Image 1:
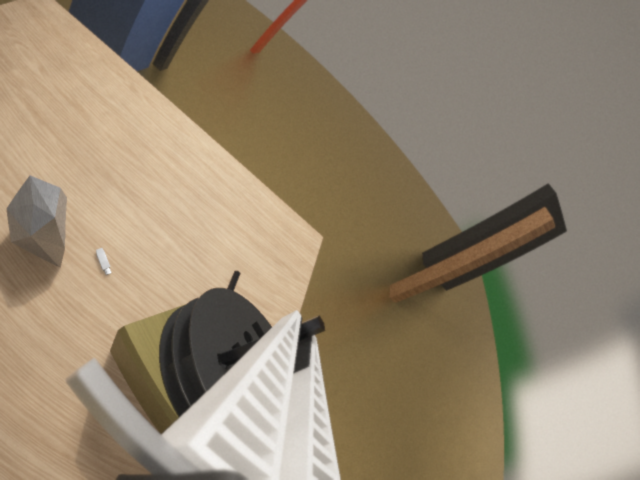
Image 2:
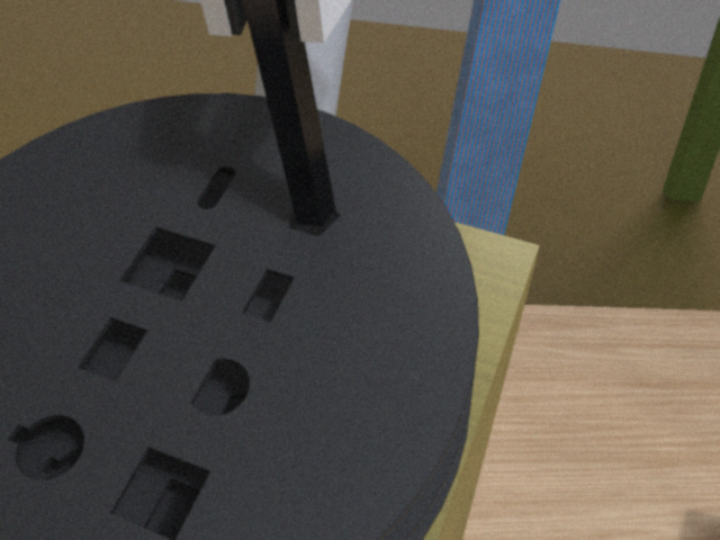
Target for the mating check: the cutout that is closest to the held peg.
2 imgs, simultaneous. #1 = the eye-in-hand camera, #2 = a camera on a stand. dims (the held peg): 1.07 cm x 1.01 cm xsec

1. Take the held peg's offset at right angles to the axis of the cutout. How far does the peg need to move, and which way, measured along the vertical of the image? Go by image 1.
0.6 mm toward the bottom

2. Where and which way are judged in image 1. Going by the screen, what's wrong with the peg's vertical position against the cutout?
It's high

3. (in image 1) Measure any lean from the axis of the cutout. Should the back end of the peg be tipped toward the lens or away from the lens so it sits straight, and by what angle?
Away from the lens, 2°

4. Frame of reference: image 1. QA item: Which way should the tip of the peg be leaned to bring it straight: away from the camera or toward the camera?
The tip should be leaned 2° toward the camera.

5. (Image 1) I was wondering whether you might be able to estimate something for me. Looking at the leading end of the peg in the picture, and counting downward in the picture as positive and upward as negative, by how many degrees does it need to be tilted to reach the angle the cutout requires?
+4°

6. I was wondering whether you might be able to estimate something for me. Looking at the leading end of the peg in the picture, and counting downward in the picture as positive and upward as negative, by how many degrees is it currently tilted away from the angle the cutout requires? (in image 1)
-4°

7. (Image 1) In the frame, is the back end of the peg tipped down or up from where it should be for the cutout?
down

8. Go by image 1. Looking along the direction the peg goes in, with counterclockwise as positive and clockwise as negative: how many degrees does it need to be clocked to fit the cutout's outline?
-12°

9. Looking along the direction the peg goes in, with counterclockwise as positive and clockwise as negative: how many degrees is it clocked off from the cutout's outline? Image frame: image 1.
12°
